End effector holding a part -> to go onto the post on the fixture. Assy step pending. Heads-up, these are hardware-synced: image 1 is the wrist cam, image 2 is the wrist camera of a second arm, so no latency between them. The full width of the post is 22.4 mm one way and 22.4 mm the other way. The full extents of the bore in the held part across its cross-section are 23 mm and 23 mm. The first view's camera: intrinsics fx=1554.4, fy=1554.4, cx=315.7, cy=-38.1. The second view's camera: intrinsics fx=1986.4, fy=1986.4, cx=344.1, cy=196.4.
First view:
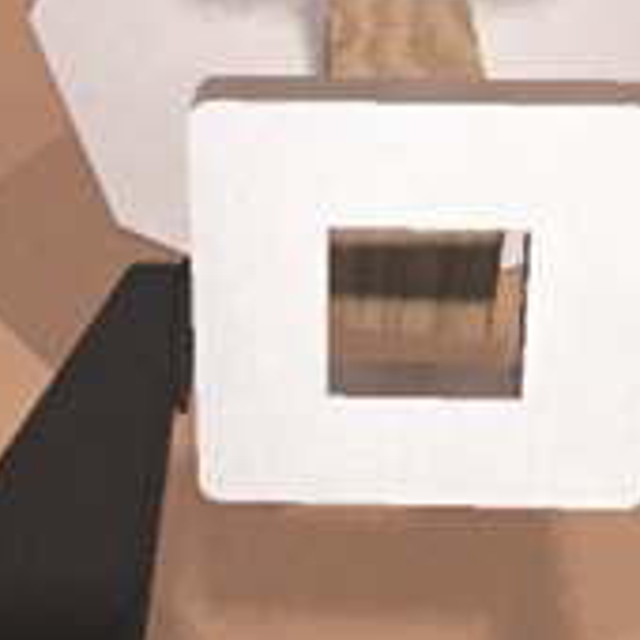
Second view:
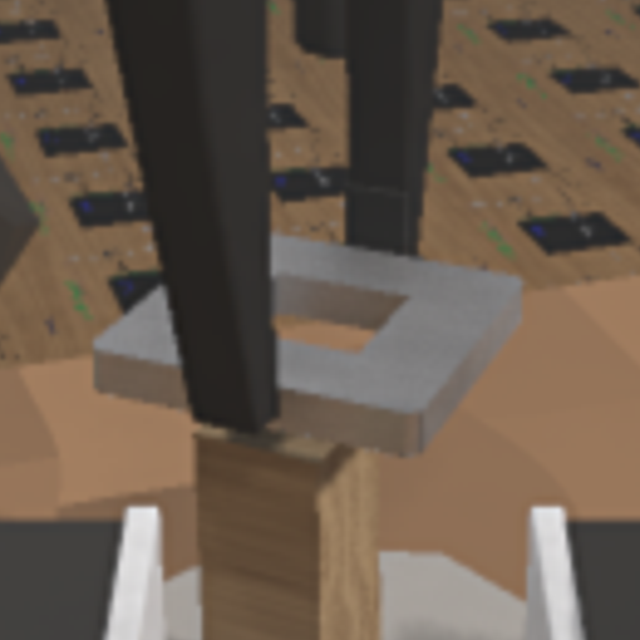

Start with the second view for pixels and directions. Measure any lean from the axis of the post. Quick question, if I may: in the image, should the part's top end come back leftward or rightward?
It should come back 2° leftward.

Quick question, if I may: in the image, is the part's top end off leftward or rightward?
It is off 2° rightward.

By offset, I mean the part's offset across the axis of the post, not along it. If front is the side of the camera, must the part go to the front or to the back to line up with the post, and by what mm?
To the back, 2.4 mm.

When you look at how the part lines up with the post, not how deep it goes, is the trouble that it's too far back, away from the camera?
No

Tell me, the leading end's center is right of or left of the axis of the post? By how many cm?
right, 0.47 cm

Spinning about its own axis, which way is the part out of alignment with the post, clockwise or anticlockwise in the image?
It's out anticlockwise.

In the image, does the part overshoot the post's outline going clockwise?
No.
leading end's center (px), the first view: (424, 280)
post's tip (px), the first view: (413, 258)
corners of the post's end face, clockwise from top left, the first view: (333, 175), (512, 188), (490, 338), (318, 326)
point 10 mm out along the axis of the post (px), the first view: (418, 304)
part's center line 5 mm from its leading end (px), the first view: (425, 303)
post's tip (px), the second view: (287, 416)
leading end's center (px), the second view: (315, 353)
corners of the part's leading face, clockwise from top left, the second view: (86, 391), (232, 265), (524, 318), (417, 461)
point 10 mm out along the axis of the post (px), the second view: (286, 361)
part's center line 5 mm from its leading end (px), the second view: (316, 324)
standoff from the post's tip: 1.26 cm
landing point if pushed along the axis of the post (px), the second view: (316, 423)
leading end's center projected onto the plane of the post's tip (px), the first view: (417, 223)

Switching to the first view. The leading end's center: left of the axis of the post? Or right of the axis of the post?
right

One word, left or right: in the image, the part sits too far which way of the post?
right
